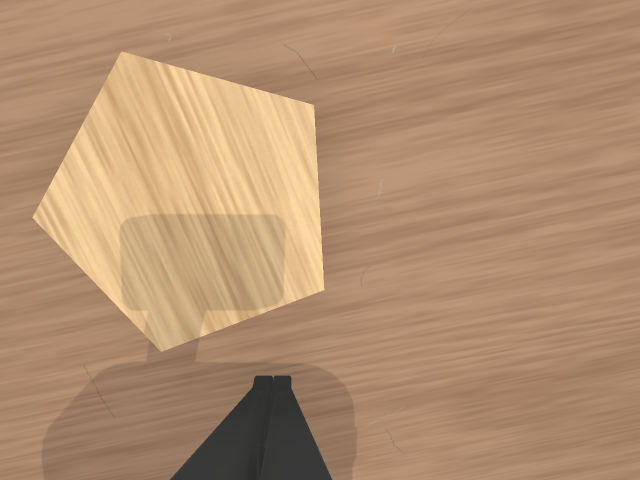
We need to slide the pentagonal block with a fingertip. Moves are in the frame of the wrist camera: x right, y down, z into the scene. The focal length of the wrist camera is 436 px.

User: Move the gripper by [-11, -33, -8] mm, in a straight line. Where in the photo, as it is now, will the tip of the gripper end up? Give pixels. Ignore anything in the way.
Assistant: [232, 290]

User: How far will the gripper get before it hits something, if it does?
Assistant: About 20 mm

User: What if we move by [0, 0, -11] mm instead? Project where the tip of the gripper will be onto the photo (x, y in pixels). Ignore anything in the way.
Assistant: [269, 405]

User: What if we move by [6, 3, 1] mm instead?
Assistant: [293, 402]
